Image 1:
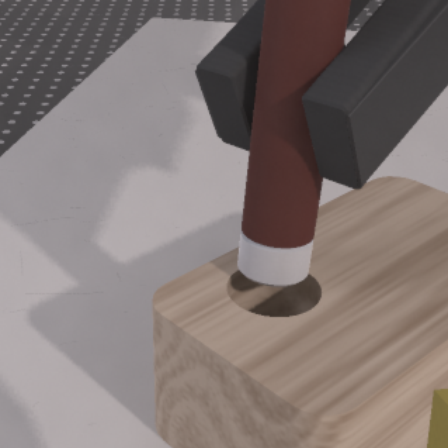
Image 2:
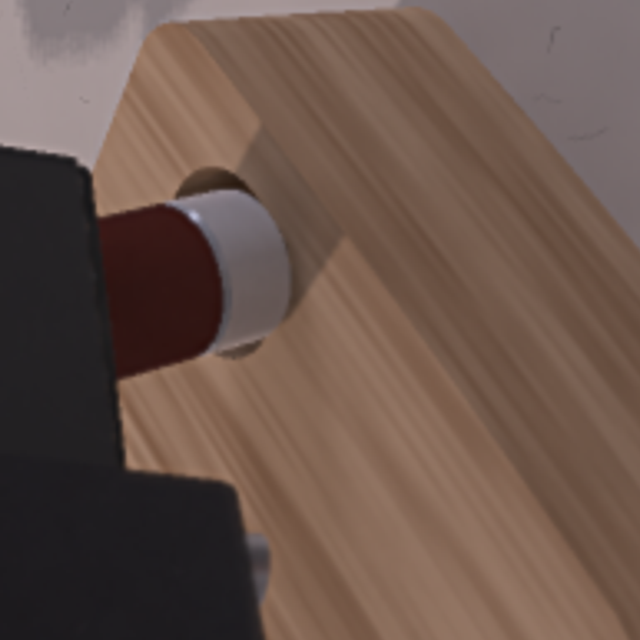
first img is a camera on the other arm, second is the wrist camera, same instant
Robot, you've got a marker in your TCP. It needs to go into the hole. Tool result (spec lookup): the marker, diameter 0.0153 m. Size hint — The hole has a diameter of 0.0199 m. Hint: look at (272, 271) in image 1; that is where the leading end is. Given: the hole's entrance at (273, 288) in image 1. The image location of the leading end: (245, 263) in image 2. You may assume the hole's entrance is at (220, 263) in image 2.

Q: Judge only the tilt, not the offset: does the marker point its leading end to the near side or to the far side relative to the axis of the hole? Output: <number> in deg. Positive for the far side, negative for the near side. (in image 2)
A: 3.9
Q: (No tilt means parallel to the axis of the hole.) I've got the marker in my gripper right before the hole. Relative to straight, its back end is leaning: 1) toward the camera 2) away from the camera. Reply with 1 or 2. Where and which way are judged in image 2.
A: 1
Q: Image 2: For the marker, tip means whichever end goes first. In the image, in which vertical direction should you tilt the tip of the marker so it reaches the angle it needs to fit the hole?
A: Down
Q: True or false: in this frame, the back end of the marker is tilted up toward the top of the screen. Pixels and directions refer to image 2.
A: False
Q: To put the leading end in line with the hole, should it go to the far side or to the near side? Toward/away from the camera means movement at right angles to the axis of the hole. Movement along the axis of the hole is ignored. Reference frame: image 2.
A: Far side
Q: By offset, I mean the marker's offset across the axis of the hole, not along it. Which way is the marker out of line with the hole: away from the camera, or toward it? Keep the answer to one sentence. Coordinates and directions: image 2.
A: It is out of line toward the camera.
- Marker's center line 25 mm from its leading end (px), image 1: (286, 163)
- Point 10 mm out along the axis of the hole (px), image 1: (276, 248)
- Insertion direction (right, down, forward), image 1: [0.02, 0.85, 0.52]
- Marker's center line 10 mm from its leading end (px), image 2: (168, 283)
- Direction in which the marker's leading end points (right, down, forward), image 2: [0.85, -0.21, 0.49]
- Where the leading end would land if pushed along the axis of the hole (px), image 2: (251, 262)
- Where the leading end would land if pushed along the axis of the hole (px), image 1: (272, 274)
